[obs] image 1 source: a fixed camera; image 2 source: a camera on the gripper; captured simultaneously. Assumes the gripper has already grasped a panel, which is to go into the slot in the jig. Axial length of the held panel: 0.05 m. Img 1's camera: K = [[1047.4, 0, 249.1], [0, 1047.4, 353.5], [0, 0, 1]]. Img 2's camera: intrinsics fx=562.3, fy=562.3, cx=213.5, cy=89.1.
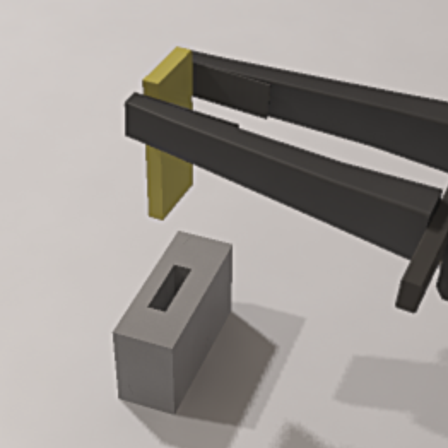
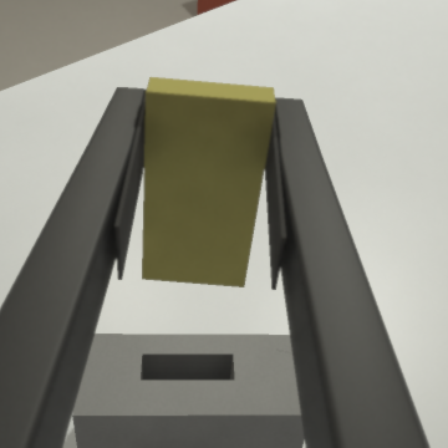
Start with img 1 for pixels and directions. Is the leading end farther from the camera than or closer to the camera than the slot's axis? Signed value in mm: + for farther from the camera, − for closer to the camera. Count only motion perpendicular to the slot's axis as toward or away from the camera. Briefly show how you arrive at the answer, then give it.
Img 1: leading end at (171, 200), slot at (169, 287)
Img 2: leading end at (193, 274), slot at (187, 366)
Let g be the gap along the axis, d the offset away from img 1's camera, and s the offset to the right in img 1
s ≈ 1.5 mm
In img 1 it looks 29.2 mm out along the axis: 0.74 g + 0.67 d = 29.2
In img 2 it looks 0.2 mm across the axis (right is positive): 0.89 d + 0.45 s = 0.2
Solving: g = 39.9 mm, d = -0.5 mm
Answer: -0.5
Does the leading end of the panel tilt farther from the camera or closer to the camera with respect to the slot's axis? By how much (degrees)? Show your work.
Leading end at (171, 200)
50 mm back along its center line: (167, 65)
If it were straight, that would be at (167, 67)
The difference has a component of 2.3 px farther from the camera
At about 1.72 px/mm, that's 2.3 / 1.72 = 1.3 mm
Its upper end leans asin(1.3 / 50) = 1° that way, so its leading end points closer to the camera
Answer: 1° closer
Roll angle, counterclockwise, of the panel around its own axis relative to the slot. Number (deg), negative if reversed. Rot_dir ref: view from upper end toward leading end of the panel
-4
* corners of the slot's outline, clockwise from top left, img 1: (173, 264), (192, 269), (165, 312), (147, 307)
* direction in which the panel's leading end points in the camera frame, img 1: [-0.03, 0.72, 0.69]
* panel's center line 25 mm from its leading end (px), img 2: (201, 193)
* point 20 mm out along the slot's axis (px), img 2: (190, 321)
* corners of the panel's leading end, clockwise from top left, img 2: (144, 260), (243, 268), (244, 288), (141, 279)
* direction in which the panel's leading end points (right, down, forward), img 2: [-0.08, 0.84, 0.53]
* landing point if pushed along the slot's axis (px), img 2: (188, 372)
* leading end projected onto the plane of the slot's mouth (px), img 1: (174, 288)
